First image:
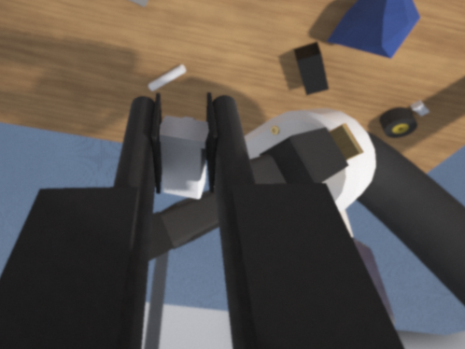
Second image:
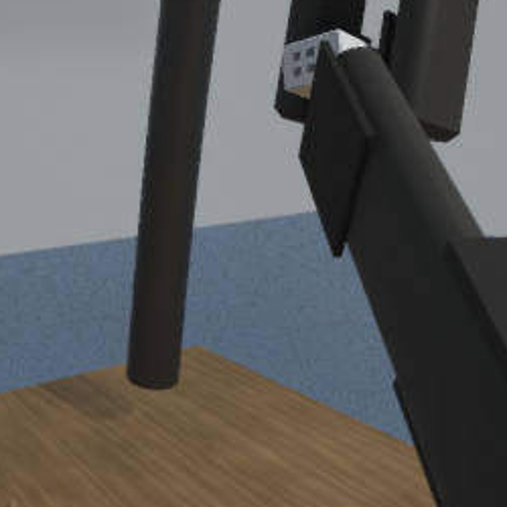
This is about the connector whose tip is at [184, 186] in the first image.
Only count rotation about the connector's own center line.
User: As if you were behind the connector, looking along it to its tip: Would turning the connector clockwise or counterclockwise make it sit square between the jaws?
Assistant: counterclockwise

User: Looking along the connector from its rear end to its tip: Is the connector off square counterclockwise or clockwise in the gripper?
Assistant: clockwise

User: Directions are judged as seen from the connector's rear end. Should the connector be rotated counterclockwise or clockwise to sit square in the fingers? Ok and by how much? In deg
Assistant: counterclockwise, 15 deg

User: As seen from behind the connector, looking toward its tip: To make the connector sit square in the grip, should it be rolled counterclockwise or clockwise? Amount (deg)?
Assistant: counterclockwise, 15 deg
